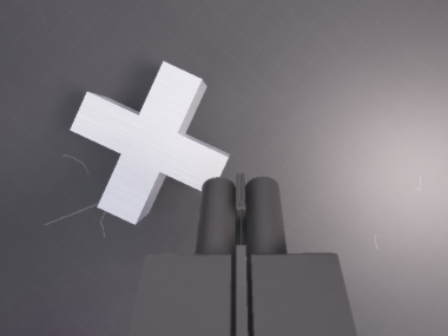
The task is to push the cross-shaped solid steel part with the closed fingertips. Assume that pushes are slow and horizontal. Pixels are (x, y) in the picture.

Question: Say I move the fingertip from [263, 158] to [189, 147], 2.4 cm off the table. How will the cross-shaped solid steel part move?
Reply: It slides along with almost no turn.
